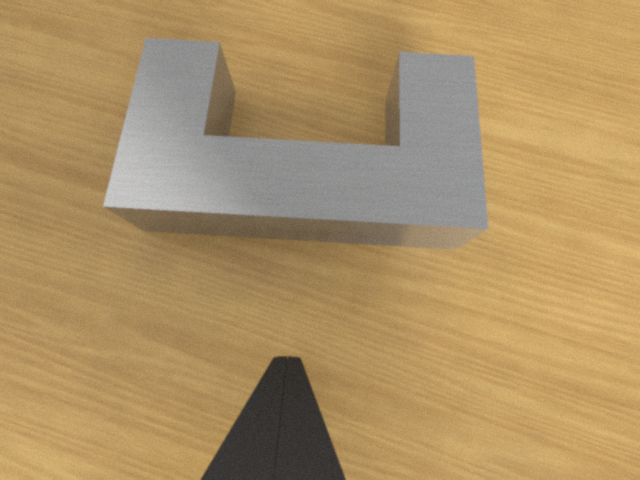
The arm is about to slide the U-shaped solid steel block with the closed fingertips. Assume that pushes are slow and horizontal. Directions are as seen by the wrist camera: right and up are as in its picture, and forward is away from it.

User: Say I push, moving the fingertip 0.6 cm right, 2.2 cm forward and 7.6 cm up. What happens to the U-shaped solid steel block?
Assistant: It slides along with almost no turn.

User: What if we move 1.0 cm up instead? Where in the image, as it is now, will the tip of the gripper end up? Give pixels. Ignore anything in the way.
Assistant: [287, 333]

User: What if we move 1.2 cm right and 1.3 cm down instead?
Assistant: [321, 397]

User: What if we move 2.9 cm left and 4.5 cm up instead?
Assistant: [205, 232]

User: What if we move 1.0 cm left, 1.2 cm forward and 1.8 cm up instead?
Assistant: [265, 303]
